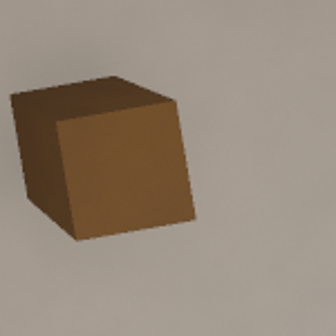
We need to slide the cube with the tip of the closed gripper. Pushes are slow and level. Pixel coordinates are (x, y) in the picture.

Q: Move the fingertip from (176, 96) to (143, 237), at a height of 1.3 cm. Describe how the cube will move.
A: It slides, and turns clockwise by about 20° (seen from above).
